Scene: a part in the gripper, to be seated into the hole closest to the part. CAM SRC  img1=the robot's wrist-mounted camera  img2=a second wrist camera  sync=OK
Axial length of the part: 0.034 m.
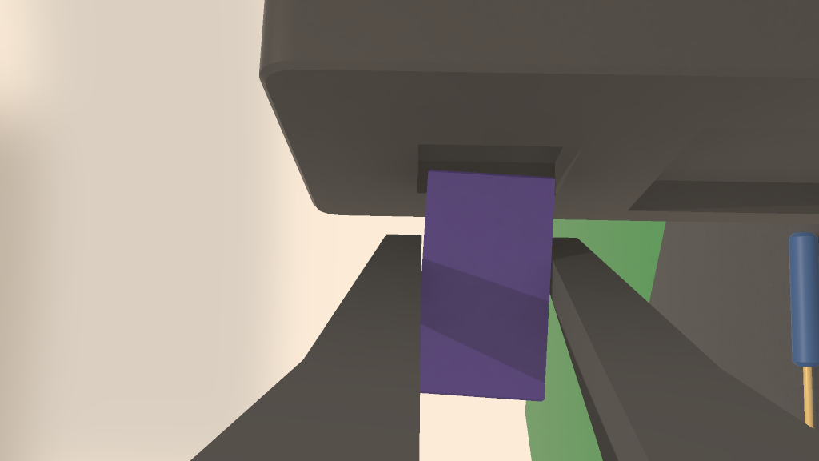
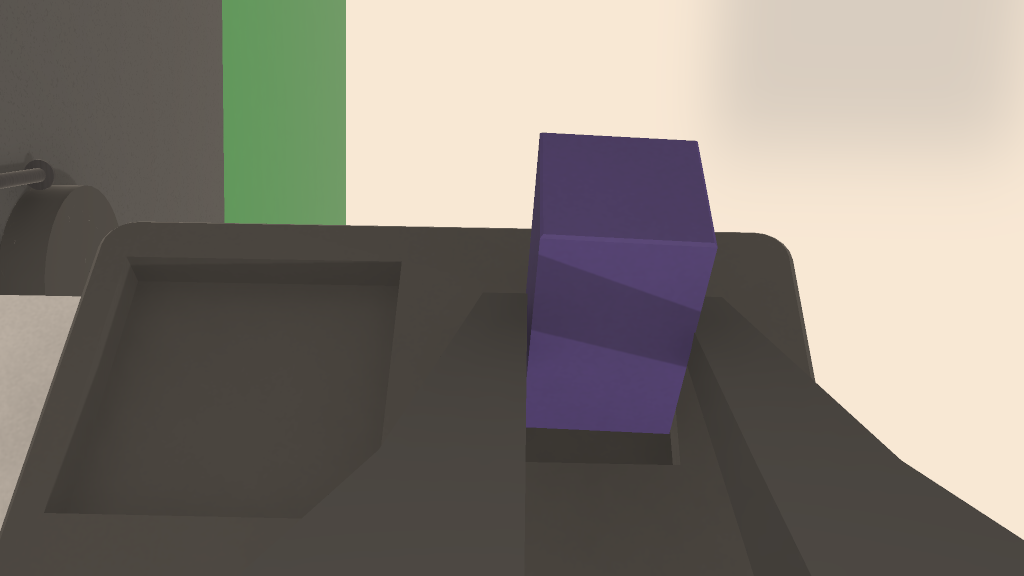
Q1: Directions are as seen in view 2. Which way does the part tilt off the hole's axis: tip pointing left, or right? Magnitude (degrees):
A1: left, 2°
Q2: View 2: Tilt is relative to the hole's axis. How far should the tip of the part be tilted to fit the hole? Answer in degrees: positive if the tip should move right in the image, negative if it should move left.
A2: +2°
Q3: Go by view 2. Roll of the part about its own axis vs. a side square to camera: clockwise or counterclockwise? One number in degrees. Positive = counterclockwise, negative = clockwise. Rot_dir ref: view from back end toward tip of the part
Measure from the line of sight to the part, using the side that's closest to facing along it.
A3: 9
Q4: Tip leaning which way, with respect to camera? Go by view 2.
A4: Toward the camera.
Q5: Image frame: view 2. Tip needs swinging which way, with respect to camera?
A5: Away from the camera.
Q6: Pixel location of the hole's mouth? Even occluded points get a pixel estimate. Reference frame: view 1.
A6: (492, 172)
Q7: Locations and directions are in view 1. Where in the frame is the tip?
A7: (486, 183)
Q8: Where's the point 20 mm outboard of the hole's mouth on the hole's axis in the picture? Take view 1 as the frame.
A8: (493, 289)
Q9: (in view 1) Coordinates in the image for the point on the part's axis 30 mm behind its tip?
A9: (476, 364)
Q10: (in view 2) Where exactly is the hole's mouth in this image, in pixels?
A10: (584, 383)
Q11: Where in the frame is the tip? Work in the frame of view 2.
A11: (592, 376)
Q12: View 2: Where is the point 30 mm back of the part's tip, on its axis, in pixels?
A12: (619, 212)
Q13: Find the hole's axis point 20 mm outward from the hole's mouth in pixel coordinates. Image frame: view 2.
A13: (593, 299)
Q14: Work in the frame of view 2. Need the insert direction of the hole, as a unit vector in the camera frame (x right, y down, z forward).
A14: [0.00, 0.60, 0.80]
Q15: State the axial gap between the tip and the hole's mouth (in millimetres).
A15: 2.0 mm
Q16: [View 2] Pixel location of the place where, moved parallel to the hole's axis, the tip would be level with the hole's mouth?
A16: (591, 383)
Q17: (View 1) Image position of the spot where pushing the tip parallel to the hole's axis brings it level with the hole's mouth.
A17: (486, 172)
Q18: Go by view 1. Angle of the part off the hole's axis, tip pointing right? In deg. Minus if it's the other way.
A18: 3
